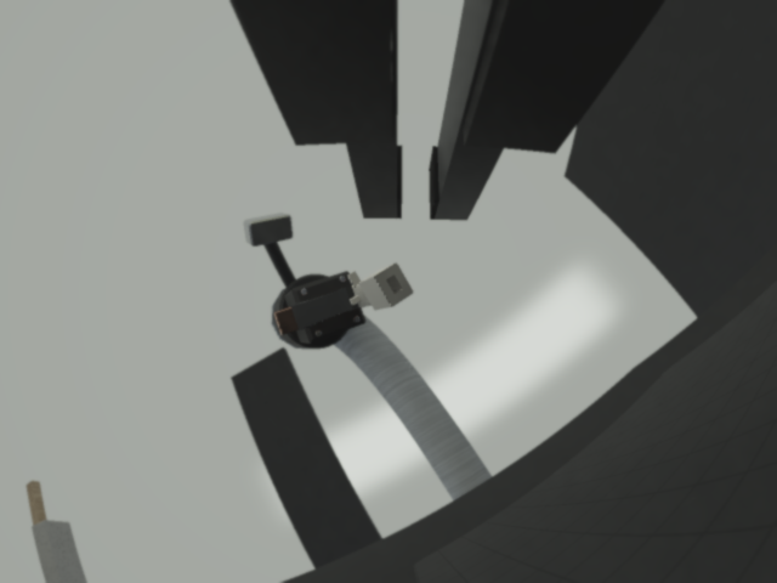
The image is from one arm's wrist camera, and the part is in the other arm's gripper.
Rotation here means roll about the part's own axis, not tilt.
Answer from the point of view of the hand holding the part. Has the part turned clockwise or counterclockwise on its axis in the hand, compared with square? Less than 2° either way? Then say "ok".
Clockwise
